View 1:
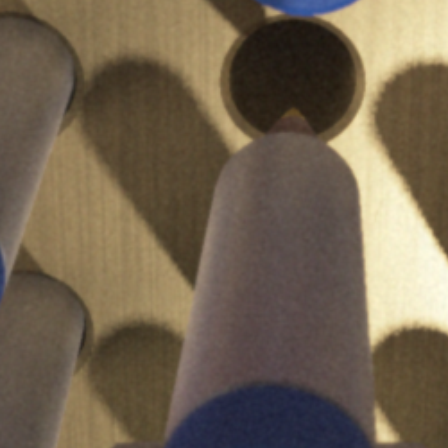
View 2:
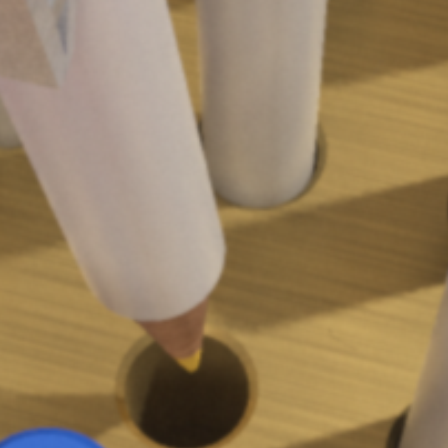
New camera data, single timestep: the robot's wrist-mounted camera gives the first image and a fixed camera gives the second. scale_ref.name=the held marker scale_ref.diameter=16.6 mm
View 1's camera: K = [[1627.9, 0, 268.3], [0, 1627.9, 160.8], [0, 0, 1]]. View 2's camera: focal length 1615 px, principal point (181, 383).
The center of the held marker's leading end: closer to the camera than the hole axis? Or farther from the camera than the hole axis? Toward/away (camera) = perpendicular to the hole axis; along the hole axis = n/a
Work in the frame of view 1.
farther
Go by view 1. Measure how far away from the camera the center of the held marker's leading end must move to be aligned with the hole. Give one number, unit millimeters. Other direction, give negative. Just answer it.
-1.1
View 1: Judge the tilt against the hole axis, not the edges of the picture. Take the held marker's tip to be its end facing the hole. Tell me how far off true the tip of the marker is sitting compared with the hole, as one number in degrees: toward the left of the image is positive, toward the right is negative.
-2°
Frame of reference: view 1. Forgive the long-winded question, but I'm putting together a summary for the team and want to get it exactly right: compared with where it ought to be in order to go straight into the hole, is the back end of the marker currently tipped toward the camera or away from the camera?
Toward
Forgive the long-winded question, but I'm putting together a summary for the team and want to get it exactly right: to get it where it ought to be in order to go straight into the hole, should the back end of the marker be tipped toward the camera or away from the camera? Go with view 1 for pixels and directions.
Away
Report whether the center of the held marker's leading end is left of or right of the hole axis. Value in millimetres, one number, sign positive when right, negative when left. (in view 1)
-0.1
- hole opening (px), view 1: (292, 83)
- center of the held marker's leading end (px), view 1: (293, 114)
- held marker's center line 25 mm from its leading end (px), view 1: (289, 170)
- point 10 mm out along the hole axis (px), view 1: (293, 107)
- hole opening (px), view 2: (186, 387)
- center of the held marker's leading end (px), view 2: (191, 365)
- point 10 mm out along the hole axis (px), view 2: (183, 362)
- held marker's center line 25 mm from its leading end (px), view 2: (167, 294)
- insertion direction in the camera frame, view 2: [0.04, 0.35, 0.94]
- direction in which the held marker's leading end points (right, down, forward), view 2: [0.13, 0.34, 0.93]
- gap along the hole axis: 9.7 mm
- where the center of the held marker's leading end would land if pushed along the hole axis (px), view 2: (193, 389)
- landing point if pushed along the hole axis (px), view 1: (292, 90)
